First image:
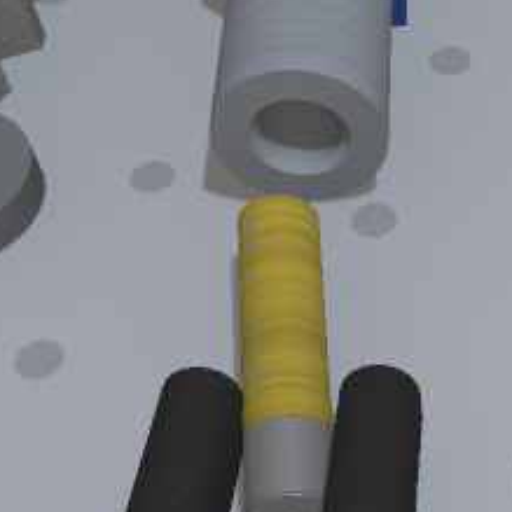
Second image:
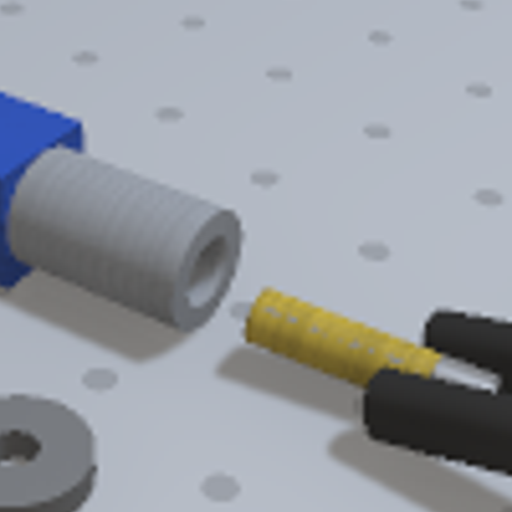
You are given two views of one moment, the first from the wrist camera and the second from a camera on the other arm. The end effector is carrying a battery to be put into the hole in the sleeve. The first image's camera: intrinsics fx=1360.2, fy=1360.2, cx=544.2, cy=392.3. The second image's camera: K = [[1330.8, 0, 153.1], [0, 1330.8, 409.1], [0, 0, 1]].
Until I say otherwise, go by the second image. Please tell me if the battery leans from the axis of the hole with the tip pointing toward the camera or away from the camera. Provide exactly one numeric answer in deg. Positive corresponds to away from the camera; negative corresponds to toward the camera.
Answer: -6
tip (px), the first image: (278, 219)
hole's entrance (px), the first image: (299, 138)
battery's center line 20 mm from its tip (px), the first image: (284, 343)
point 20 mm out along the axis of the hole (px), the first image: (290, 250)
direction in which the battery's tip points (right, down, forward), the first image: [-0.14, -0.83, 0.53]
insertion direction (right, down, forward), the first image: [-0.05, -0.81, 0.58]
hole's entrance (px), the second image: (208, 271)
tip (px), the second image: (255, 314)
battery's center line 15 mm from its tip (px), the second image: (332, 344)
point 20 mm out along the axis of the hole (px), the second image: (303, 310)
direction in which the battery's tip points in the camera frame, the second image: [-0.87, -0.38, 0.32]
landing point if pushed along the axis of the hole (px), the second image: (199, 291)
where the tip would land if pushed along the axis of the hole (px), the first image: (284, 154)
